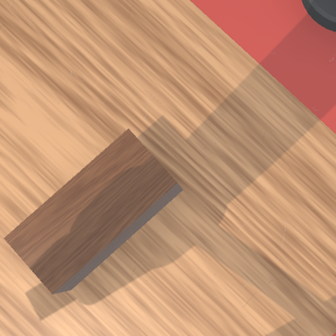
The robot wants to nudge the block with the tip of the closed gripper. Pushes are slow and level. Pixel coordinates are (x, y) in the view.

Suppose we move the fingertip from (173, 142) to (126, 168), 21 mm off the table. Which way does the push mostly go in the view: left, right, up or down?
left

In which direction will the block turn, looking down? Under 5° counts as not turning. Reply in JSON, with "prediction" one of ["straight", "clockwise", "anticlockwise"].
{"prediction": "anticlockwise"}
